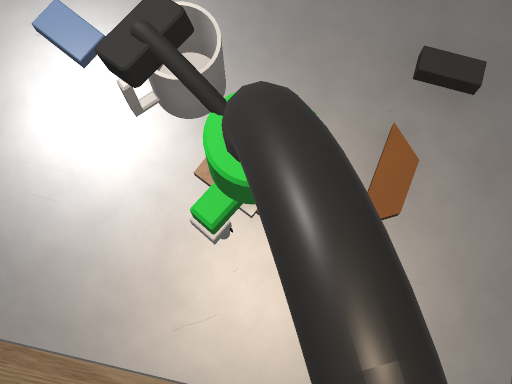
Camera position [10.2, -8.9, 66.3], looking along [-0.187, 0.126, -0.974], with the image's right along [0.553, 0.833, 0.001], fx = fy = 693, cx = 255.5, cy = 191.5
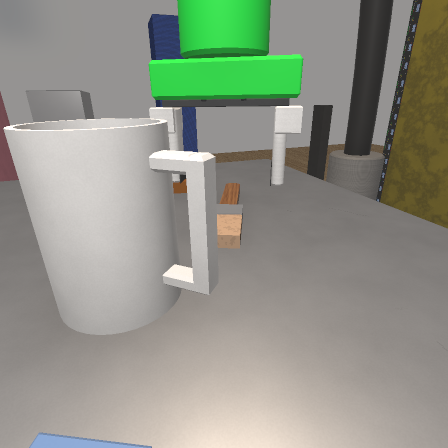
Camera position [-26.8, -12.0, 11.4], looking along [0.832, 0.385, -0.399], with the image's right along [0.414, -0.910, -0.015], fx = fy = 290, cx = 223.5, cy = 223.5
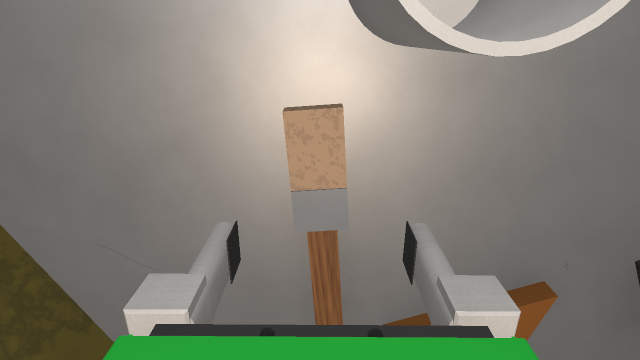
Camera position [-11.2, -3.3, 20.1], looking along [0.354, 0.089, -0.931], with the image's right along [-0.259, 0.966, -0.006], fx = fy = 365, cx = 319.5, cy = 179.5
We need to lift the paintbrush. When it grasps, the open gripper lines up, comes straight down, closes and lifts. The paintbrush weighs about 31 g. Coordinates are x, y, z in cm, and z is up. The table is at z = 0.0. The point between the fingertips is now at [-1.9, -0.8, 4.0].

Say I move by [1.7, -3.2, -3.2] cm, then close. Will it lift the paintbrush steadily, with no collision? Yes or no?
No
